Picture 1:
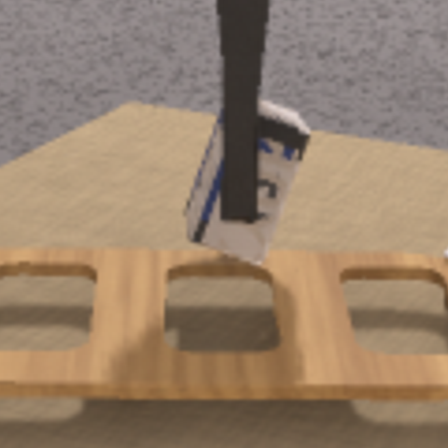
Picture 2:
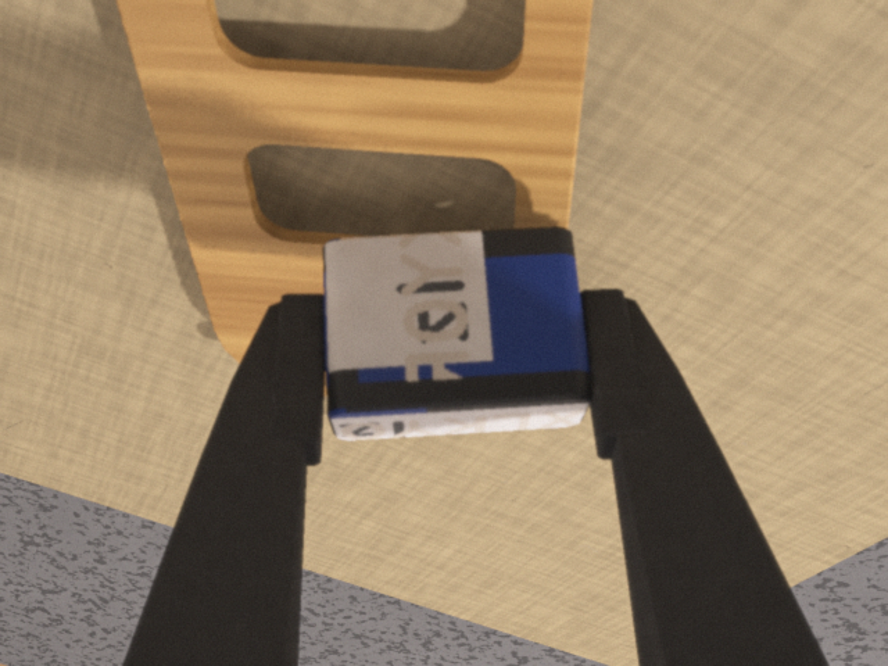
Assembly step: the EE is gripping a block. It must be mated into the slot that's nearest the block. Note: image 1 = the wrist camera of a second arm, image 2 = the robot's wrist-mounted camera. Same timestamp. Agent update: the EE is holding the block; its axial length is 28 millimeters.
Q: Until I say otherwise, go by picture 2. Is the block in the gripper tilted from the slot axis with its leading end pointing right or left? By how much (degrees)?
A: 13 degrees left
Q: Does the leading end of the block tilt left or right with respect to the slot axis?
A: left
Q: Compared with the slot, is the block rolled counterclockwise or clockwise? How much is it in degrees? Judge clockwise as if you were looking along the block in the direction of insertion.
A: 2 degrees clockwise
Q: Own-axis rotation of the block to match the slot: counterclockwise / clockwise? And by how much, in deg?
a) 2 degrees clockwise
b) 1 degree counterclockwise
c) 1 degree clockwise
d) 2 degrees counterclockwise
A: d
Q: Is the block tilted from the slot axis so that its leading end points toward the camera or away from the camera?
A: toward
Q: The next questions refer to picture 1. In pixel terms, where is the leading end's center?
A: x=222, y=236
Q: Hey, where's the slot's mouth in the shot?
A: x=220, y=305
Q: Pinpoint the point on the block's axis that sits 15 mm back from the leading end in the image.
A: x=246, y=168
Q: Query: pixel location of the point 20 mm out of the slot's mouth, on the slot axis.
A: x=223, y=212
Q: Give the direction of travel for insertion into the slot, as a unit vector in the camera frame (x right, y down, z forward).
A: [-0.03, 0.93, 0.37]
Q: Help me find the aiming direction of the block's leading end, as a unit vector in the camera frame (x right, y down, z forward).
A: [-0.34, 0.93, 0.17]
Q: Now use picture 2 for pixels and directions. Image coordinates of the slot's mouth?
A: x=380, y=202
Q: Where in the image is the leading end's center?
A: x=447, y=253
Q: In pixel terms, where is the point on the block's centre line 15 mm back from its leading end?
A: x=453, y=340
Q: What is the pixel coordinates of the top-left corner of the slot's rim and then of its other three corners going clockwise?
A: x=237, y=141, x=517, y=160, x=512, y=259, x=258, y=239
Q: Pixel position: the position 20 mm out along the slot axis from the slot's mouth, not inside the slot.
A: x=359, y=291
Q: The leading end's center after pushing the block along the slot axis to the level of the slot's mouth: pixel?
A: x=454, y=209
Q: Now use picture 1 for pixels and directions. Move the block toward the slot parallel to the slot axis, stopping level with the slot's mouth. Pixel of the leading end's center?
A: x=220, y=282
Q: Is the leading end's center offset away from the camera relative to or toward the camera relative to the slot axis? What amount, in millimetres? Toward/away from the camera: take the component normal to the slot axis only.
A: 12.5 mm away
